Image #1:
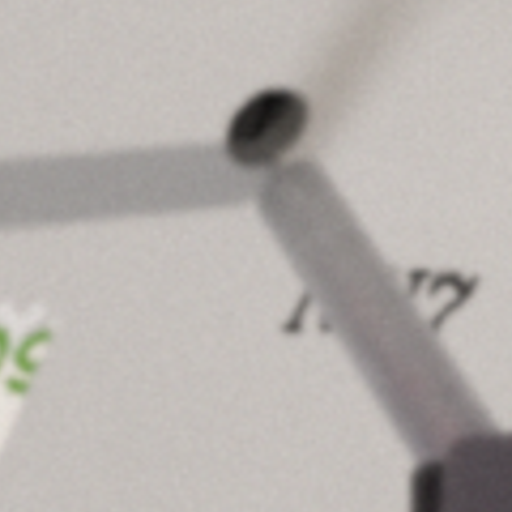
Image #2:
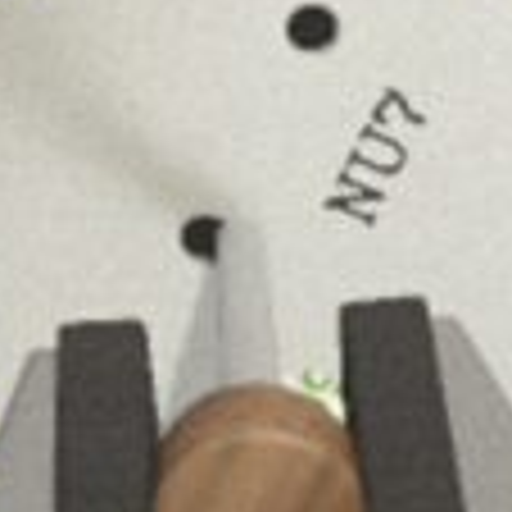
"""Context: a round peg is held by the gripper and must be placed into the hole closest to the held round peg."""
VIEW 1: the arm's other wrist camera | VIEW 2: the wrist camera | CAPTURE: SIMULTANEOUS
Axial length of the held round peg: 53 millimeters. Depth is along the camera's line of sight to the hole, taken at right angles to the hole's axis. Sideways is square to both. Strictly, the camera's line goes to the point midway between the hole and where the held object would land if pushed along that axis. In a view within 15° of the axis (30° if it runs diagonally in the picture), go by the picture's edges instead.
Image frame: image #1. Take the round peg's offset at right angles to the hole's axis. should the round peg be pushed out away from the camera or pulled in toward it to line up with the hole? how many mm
pulled in toward the camera, 3.0 mm
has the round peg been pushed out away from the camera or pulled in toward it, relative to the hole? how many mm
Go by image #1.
pushed out away from the camera, 3.0 mm
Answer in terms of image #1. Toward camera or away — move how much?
3.0 mm toward the camera.
